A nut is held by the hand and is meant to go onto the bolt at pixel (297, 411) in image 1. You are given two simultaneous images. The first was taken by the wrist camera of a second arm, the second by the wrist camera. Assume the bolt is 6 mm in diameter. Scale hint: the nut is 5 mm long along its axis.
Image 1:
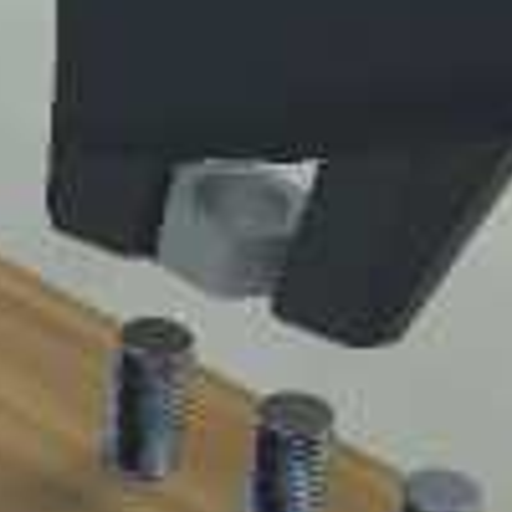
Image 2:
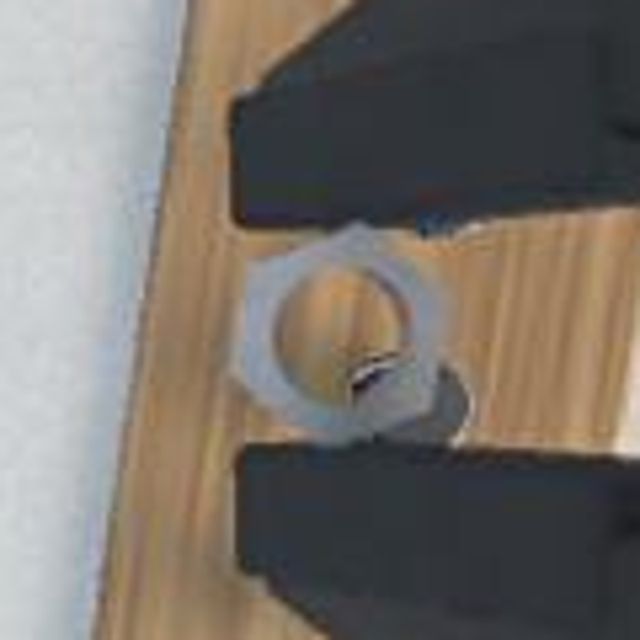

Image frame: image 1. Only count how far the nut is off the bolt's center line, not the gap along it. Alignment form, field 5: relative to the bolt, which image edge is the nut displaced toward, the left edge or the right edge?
Left edge
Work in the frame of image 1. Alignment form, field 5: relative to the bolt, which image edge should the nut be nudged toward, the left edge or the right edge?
Right edge
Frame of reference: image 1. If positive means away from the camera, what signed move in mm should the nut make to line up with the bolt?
+4.8 mm
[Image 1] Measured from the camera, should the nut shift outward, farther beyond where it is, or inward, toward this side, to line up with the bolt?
Outward
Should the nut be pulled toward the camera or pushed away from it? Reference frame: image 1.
pushed
